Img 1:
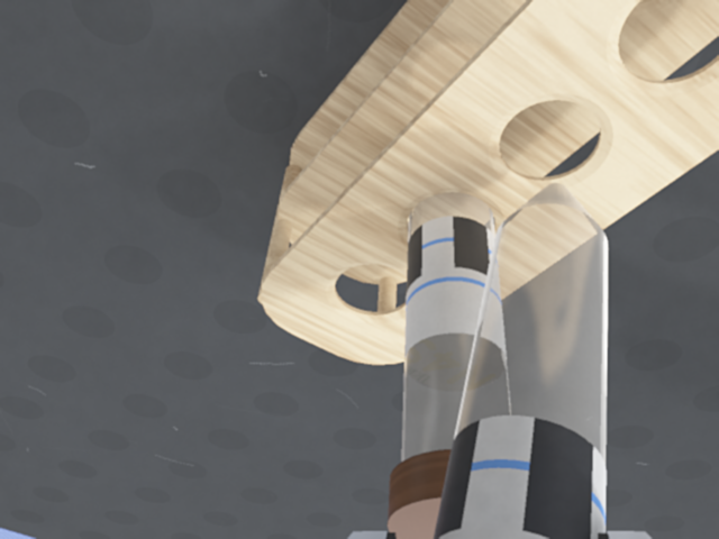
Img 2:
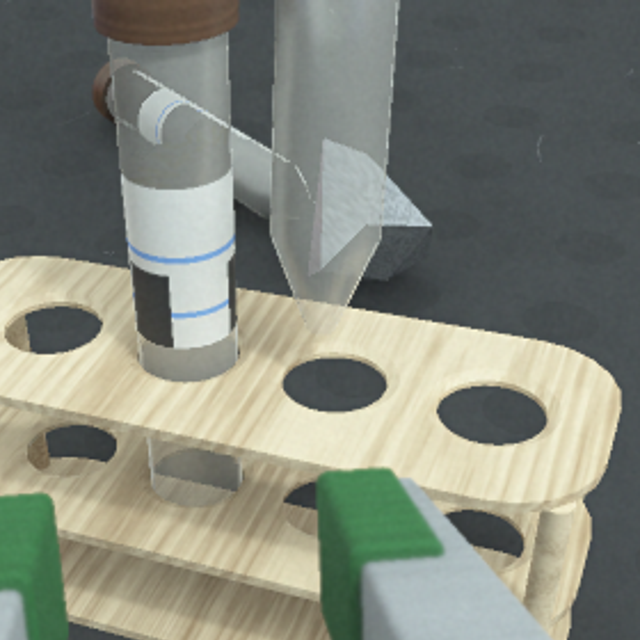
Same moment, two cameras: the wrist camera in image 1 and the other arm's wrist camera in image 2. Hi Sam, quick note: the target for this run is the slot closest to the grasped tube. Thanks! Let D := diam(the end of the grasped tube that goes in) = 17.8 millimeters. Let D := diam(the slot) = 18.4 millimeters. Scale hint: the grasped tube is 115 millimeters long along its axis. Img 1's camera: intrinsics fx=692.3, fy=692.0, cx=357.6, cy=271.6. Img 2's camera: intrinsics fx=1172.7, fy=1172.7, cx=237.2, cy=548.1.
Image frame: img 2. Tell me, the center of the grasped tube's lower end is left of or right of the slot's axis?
Left
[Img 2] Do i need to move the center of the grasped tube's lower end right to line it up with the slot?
Yes
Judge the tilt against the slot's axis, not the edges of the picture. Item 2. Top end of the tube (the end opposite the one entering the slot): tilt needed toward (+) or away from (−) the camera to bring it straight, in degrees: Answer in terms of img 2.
12.6°
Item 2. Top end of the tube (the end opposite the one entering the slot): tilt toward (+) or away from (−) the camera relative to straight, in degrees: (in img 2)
-12.6°
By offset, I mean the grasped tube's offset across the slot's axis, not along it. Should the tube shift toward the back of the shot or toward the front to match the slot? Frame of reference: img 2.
Toward the back
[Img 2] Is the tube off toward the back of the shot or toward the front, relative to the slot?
Toward the front
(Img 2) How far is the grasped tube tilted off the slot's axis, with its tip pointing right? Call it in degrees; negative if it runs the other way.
-1.4
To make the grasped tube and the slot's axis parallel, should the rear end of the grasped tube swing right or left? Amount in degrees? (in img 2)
Left, 1.4°
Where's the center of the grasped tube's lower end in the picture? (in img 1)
(555, 193)
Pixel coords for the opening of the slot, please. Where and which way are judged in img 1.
(549, 145)
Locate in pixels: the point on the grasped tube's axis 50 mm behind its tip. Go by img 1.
(531, 415)
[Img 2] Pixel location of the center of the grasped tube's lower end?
(320, 330)
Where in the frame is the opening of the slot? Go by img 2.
(334, 376)
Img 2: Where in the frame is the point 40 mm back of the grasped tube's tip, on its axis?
(333, 74)
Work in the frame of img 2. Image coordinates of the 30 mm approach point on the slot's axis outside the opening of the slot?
(339, 215)
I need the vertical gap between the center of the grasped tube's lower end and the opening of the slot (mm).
10.0 mm
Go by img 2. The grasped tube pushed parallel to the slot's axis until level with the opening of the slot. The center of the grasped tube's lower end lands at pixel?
(319, 380)
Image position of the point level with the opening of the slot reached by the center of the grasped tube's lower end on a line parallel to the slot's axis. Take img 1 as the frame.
(549, 158)
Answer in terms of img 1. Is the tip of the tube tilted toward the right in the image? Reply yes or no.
yes
